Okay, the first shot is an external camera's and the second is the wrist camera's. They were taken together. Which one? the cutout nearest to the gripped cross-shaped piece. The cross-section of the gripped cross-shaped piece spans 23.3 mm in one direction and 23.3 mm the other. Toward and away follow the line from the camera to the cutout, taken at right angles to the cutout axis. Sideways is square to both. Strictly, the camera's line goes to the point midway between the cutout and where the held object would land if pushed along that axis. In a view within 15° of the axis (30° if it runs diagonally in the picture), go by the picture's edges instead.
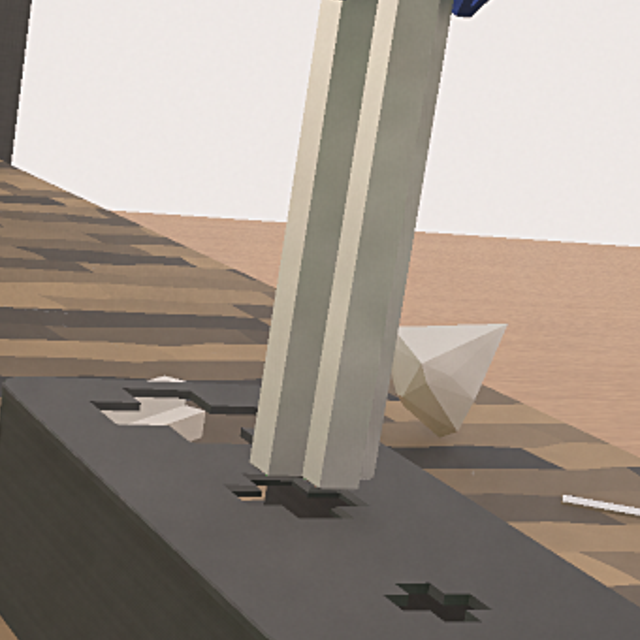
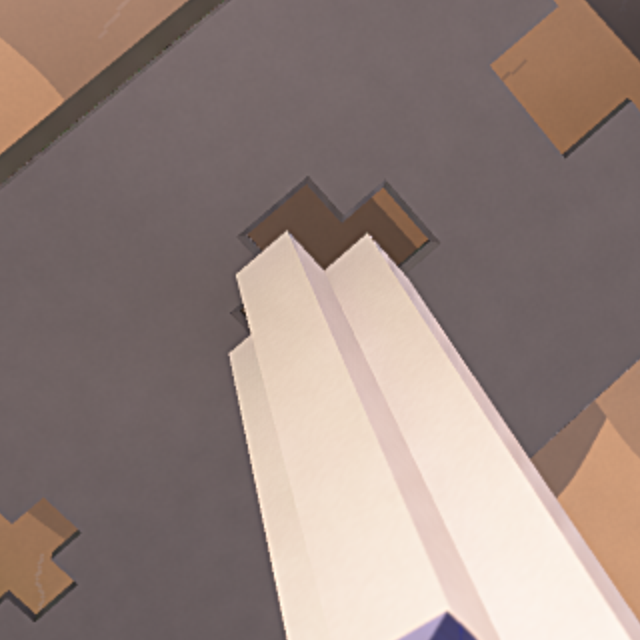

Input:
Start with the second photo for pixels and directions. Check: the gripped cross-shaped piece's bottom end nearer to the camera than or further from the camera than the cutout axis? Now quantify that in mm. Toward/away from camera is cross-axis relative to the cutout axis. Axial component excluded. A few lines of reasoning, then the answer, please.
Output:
The second photo: tip at (319, 314), cutout at (337, 277)
The first photo: tip at (311, 472), cutout at (297, 495)
Let g be the gap along the axis, d the offset away from the second photo's camera, and s the offset to the right in the second photo
s ≈ -4.0 mm
In the second photo it looks 3.3 mm out along the axis: 0.34 g + 0.94 d + 0.03 s = 3.3
In the first photo it looks 5.0 mm out along the axis: 0.96 g + 0.05 d + 0.28 s = 5.0
Solving: g = 6.3 mm, d = 1.4 mm
=> 1.4 mm further

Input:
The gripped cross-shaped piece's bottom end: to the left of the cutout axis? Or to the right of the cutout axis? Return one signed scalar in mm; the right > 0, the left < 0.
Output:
-4.0

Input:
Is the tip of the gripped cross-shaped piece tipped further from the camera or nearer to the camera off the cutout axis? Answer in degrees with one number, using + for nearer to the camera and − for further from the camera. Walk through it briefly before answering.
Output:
Tip at (319, 314)
50 mm back along its center line: (392, 486)
If it were straight, that would be at (386, 489)
The difference has a component of 0.4 px nearer to the camera
At about 9.56 px/mm, that's 0.4 / 9.56 = 0.0 mm
Its back end leans asin(0.0 / 50) = 0° that way
=> 0

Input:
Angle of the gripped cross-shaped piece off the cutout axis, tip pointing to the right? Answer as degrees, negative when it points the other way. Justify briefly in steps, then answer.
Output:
Tip at (319, 314)
50 mm back along its center line: (392, 486)
If it were straight, that would be at (386, 489)
The difference has a component of 6.8 px to the right
At about 10.79 px/mm, that's 6.8 / 10.79 = 0.6 mm
Its back end leans asin(0.6 / 50) = 1° that way, so its tip points to the left
=> -1
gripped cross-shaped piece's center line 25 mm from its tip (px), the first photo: (331, 349)
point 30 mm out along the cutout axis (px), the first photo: (320, 350)
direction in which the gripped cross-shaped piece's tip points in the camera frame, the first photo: [-0.15, 0.97, 0.19]
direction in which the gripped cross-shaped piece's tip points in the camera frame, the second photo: [-0.28, -0.14, 0.95]
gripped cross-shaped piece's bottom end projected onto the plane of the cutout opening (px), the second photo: (313, 298)
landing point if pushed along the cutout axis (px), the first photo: (306, 502)

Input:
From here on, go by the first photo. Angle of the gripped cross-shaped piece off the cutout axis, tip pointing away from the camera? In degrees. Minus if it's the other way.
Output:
-1

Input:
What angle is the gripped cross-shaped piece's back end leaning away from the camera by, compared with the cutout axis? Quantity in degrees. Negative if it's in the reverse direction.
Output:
1

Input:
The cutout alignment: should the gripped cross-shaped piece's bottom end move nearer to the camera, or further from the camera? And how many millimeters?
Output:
3.7 mm further

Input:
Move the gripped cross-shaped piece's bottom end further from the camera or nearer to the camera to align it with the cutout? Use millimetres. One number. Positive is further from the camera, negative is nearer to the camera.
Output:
3.7
